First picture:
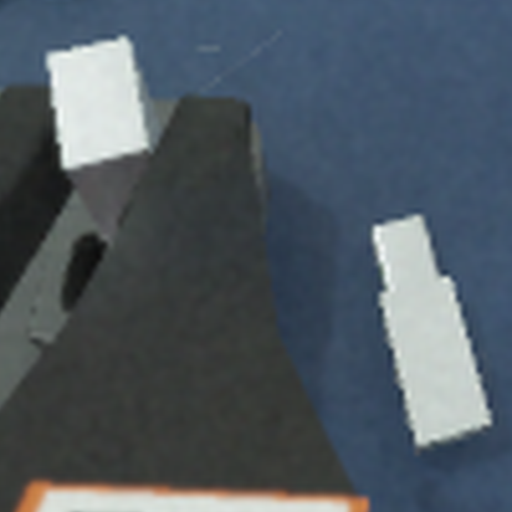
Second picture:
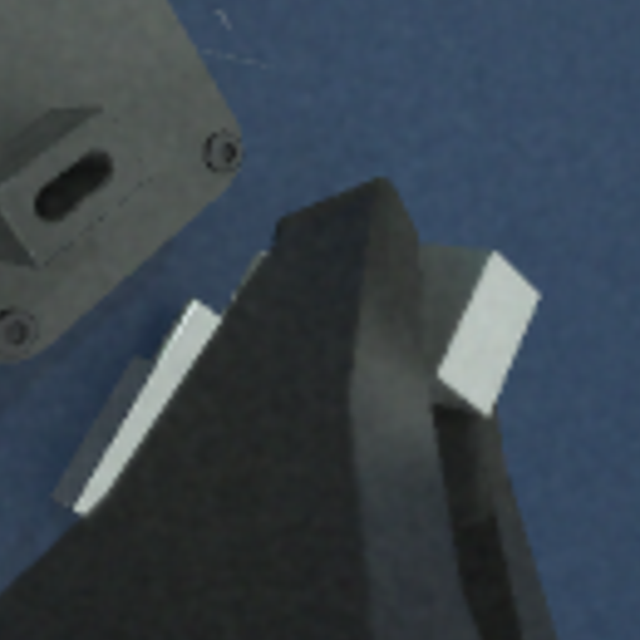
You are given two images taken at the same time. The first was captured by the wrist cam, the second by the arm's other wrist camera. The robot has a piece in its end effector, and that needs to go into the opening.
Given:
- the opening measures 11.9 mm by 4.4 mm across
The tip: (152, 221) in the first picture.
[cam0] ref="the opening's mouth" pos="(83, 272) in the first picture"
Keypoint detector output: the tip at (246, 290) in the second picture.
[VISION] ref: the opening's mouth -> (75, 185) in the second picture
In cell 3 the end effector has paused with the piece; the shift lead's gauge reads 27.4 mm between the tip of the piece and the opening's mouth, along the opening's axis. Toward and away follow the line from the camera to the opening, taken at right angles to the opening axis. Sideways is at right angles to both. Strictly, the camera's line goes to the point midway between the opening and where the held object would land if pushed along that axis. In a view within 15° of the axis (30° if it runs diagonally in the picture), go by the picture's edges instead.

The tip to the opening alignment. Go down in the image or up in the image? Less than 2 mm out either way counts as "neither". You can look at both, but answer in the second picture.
up

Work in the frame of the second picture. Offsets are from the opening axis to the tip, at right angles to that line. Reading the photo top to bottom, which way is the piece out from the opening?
Toward the bottom

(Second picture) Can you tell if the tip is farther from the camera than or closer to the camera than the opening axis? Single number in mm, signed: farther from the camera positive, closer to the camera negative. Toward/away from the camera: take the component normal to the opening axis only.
10

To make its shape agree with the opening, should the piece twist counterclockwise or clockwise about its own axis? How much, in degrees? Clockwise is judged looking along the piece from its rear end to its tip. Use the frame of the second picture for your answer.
clockwise, 19.2 deg

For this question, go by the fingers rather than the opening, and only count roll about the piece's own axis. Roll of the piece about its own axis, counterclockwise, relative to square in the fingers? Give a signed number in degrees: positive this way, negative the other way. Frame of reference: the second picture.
19.2
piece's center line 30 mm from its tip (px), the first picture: (112, 133)
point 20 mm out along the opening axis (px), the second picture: (154, 191)
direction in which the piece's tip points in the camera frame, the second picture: [-0.67, 0.03, 0.74]
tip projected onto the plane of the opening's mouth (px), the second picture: (128, 270)
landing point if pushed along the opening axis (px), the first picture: (179, 279)

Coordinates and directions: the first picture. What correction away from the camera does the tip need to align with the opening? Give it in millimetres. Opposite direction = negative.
9

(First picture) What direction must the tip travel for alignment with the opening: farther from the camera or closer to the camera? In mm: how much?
farther, 9 mm
